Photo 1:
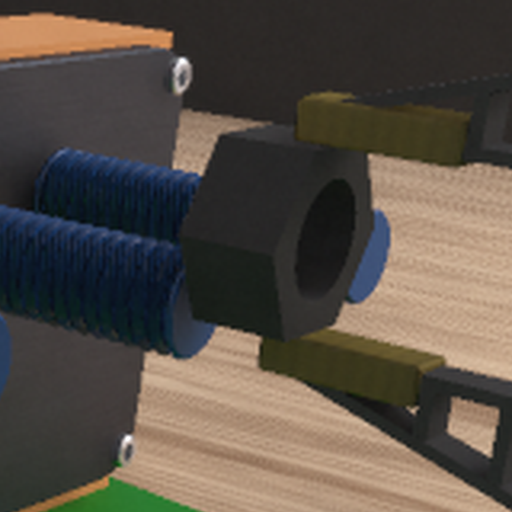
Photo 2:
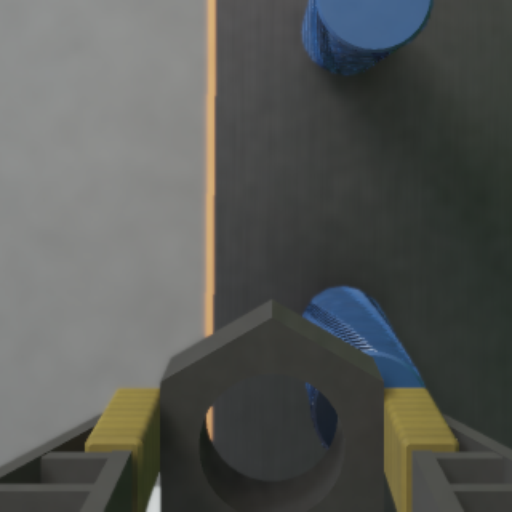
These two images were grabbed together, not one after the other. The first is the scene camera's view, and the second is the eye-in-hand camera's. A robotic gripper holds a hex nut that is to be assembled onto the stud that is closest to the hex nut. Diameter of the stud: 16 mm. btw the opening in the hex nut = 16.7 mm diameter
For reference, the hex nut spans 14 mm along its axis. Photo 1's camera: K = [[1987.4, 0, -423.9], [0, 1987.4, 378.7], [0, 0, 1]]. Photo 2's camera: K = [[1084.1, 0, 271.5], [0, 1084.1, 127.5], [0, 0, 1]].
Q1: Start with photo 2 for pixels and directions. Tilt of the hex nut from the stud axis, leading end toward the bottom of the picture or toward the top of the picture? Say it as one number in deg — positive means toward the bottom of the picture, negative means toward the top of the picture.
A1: 0.0

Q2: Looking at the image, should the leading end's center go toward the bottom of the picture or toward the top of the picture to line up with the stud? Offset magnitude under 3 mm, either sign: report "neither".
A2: neither
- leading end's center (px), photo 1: (231, 220)
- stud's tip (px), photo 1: (199, 307)
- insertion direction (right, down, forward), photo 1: [-0.70, -0.25, 0.67]
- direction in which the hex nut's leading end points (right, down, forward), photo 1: [-0.70, -0.25, 0.67]
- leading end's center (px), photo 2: (272, 415)
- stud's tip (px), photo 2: (371, 411)
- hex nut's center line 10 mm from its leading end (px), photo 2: (272, 437)
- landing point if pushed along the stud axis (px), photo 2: (272, 409)
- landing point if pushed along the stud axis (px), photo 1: (213, 217)

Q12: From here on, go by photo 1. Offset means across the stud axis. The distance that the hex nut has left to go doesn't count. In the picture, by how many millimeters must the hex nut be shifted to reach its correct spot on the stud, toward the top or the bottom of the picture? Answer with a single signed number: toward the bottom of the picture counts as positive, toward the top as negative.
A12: +12.5 mm
